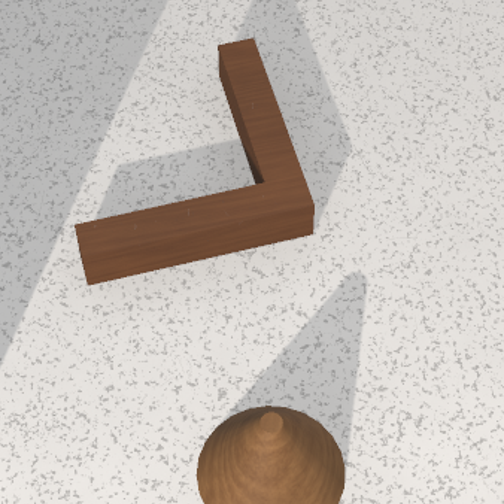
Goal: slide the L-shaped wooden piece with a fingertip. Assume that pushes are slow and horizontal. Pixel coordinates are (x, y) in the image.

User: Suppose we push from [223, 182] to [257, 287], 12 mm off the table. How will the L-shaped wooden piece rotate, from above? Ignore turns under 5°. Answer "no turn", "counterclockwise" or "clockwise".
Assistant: no turn
